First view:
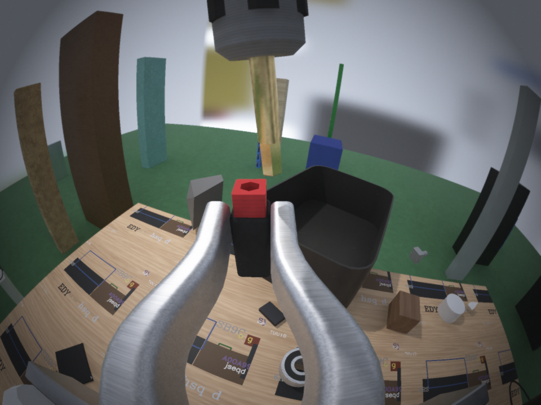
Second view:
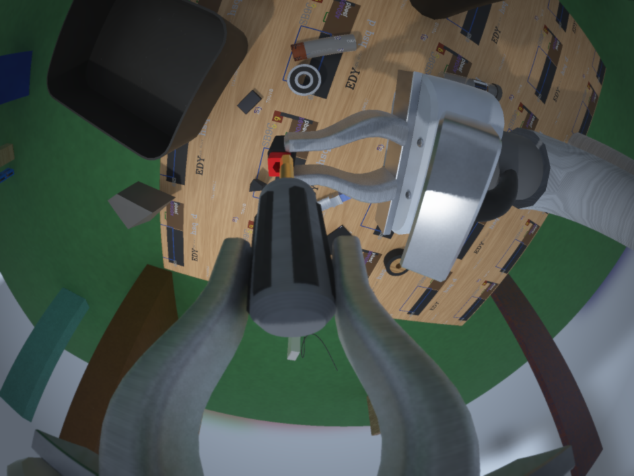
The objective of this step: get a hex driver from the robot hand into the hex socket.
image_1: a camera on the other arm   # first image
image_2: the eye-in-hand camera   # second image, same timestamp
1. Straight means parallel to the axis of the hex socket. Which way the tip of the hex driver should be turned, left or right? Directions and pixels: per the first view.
It should be turned to the left.

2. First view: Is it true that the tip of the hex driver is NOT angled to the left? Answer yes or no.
yes

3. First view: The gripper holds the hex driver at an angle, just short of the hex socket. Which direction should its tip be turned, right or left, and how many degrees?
Left, 5 degrees

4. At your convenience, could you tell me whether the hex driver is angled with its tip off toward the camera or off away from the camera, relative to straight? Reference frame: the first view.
Away

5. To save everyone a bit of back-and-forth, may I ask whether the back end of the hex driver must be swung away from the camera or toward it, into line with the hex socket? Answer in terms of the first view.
Away

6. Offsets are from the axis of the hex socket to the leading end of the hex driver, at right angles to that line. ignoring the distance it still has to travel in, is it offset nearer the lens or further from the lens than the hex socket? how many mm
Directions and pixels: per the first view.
nearer the lens, 5.2 mm

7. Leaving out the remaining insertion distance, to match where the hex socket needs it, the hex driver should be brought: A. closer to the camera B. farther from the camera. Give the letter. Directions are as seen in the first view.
B

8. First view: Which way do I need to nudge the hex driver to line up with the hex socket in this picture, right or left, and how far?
Left, 7.2 mm

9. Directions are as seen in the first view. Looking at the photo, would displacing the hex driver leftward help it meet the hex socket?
Yes
